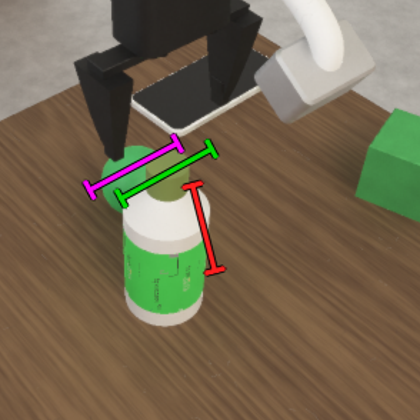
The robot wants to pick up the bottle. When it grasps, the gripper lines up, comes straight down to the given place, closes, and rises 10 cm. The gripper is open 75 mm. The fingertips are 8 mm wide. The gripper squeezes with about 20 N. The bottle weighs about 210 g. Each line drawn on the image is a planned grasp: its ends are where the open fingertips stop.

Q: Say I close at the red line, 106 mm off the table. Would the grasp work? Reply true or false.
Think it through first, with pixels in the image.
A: Open fingertips: (192, 185) and (214, 270)
Way in: a finger hits the bottle at (183, 154).
Answer: false
